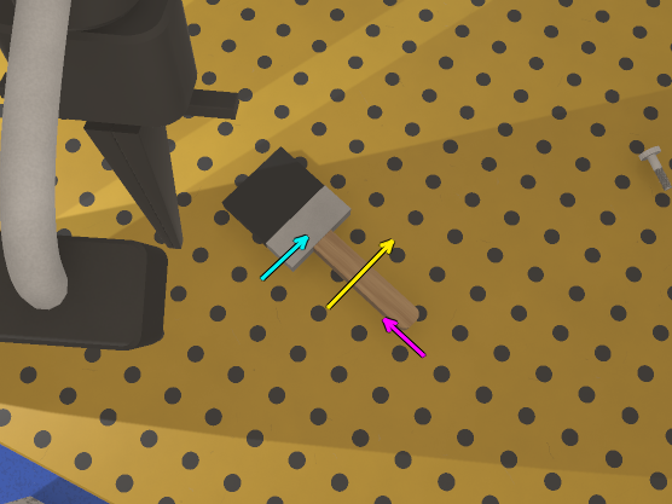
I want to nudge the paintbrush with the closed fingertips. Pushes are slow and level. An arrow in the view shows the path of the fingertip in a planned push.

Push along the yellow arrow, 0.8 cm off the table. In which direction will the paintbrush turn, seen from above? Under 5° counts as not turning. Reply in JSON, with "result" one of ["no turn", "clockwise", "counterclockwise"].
{"result": "counterclockwise"}
